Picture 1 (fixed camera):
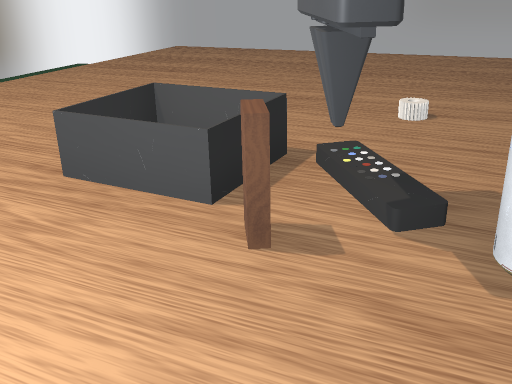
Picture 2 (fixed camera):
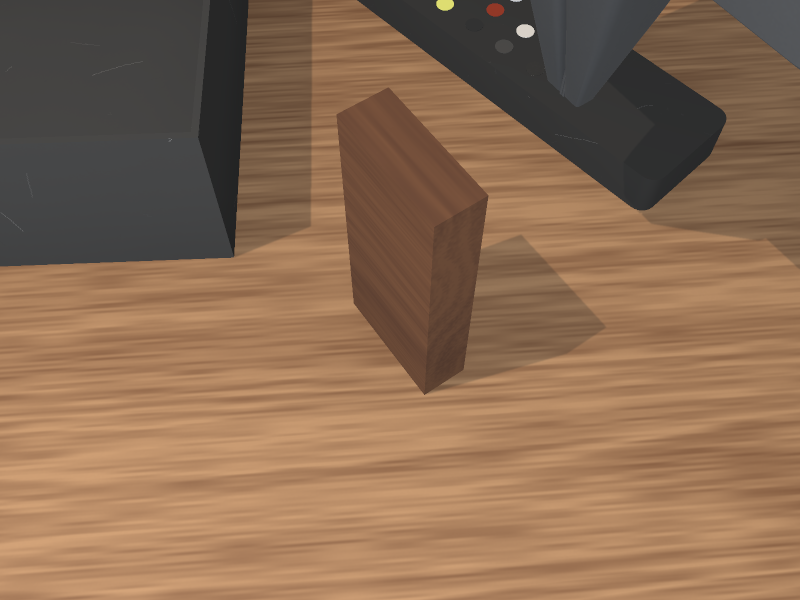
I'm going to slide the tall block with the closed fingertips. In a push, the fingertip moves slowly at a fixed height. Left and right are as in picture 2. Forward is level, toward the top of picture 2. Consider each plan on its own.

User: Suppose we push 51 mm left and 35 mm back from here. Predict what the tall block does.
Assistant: It starts to tip over.

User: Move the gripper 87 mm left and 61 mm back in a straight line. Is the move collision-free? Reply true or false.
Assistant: false
